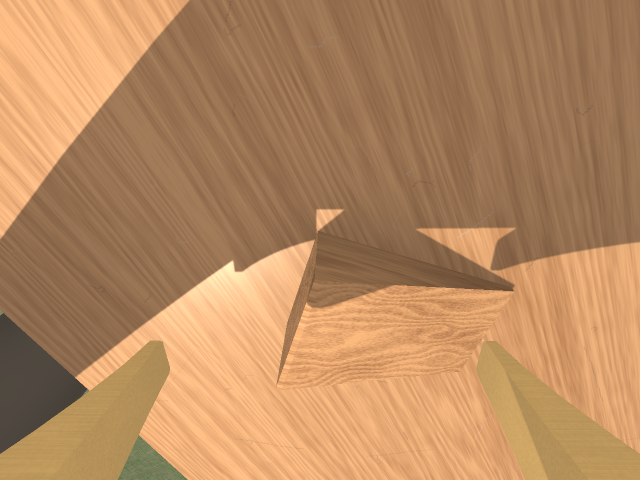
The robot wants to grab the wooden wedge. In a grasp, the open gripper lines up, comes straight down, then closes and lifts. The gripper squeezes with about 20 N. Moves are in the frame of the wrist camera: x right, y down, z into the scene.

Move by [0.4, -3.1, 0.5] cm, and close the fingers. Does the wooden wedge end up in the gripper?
No.
